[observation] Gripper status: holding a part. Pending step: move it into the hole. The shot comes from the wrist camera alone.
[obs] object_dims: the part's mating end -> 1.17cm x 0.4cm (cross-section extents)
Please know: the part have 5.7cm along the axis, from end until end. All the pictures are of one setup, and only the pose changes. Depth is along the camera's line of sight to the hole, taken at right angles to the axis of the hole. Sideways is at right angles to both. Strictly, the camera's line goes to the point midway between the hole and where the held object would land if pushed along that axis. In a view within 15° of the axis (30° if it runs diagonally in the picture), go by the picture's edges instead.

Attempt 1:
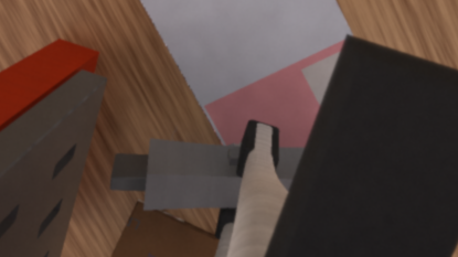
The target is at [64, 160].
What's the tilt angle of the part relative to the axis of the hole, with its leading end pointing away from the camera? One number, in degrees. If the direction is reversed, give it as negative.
-6
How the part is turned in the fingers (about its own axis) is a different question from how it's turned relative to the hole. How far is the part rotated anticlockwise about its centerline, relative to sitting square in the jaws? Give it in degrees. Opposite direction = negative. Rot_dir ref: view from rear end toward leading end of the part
-1
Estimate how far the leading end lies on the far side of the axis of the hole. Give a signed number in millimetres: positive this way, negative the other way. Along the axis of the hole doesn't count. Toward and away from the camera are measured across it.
3.7
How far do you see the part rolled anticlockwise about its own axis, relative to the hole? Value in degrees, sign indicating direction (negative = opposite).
0
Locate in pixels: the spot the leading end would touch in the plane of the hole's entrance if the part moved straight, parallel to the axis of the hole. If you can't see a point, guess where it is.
[70, 156]

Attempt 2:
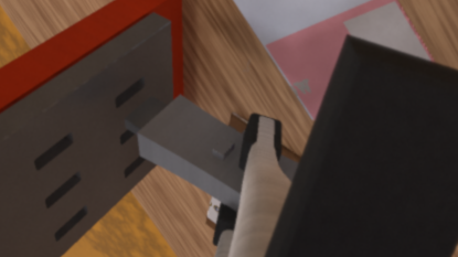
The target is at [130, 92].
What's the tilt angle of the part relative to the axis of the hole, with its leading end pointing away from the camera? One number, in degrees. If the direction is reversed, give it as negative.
0
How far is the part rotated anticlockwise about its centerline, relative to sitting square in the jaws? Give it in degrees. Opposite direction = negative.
27
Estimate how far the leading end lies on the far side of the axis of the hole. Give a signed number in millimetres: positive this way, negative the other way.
-2.2
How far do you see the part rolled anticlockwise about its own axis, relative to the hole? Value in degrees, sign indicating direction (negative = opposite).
1
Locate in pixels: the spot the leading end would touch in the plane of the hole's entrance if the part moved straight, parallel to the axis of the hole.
[120, 100]

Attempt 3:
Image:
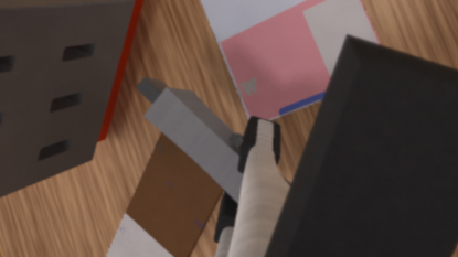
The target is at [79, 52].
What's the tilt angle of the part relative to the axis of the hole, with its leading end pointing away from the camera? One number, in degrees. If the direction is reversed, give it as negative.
-8
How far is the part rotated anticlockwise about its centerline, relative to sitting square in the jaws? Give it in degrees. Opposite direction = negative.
-19
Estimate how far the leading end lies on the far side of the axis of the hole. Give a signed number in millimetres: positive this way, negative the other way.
3.8
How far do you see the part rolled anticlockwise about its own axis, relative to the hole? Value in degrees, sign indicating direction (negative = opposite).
-19
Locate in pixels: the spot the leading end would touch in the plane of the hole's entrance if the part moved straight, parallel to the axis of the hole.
[89, 50]

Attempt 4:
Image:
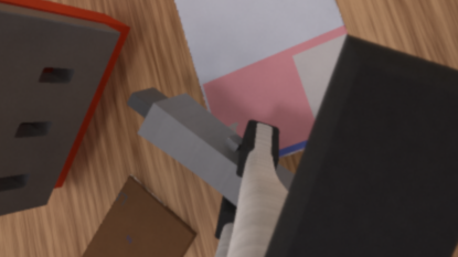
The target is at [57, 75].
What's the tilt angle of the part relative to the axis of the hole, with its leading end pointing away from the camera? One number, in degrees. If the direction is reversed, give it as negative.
-9
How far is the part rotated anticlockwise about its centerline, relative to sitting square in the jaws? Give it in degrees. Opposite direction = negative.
-5
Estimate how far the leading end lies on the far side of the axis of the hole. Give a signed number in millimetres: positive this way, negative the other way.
9.0
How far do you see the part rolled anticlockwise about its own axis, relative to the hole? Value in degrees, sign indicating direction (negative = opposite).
7
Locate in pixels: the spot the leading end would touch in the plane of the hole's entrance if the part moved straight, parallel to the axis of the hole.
[88, 64]

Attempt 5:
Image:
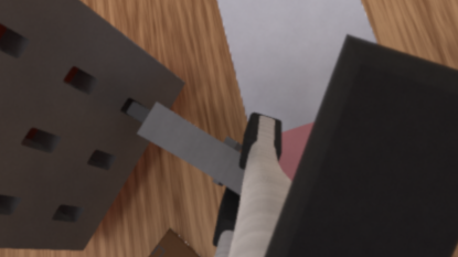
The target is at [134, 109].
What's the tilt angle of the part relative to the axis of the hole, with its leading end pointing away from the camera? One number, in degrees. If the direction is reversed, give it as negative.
0
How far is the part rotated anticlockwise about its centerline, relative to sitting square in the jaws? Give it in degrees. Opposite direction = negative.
-30
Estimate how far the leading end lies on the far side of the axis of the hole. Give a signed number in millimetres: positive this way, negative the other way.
0.0
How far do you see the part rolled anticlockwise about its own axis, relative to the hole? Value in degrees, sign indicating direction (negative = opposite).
0
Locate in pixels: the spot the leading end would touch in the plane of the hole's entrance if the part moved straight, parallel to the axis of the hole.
[134, 109]

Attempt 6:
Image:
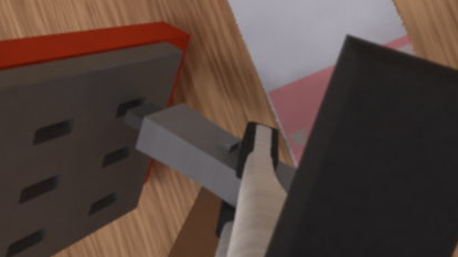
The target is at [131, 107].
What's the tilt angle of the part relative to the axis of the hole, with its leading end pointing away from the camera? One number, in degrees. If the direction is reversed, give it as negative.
0
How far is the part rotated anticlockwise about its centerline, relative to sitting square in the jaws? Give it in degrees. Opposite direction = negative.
0
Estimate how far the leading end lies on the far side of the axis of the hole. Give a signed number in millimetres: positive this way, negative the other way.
0.0
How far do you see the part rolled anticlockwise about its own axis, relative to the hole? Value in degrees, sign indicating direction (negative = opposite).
0
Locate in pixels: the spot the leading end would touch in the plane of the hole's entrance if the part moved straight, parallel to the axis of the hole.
[131, 107]

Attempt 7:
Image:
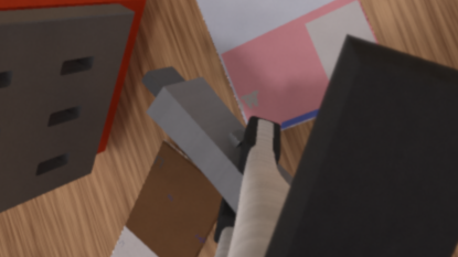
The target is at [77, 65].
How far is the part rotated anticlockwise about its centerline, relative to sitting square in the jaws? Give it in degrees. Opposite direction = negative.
0
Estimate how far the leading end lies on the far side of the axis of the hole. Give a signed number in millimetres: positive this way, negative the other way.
4.9
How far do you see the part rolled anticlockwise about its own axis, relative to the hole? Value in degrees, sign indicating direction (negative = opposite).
0
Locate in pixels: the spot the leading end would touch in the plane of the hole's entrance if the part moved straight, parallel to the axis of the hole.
[103, 43]

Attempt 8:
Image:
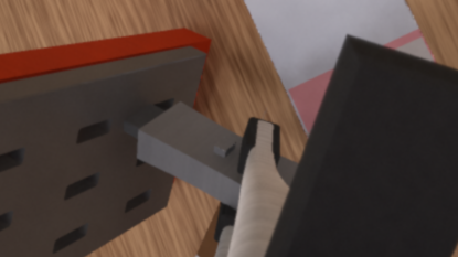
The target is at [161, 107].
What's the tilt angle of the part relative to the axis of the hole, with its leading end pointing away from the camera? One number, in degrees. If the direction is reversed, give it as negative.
0
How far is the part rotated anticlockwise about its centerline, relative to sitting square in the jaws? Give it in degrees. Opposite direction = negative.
15
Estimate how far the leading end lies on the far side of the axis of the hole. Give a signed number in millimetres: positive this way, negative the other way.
-10.0
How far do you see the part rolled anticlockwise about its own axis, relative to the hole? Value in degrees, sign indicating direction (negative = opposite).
15
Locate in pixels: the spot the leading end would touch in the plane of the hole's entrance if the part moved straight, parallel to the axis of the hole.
[136, 116]
